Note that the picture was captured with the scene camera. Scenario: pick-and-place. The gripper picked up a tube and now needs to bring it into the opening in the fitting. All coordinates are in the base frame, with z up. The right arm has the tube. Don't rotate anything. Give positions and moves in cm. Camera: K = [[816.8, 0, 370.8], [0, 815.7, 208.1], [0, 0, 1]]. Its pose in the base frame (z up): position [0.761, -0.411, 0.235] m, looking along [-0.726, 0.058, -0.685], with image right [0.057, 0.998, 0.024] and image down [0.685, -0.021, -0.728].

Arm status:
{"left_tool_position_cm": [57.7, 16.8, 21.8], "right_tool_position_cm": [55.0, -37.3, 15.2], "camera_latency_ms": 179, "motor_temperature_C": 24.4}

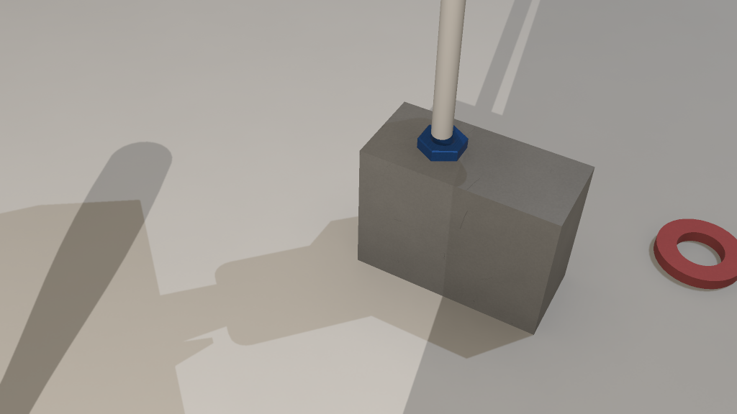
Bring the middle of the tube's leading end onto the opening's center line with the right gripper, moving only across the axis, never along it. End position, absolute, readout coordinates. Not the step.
[55.0, -37.2, 15.2]
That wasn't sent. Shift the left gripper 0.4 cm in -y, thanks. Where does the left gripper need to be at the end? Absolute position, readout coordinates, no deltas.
[57.7, 16.4, 21.8]
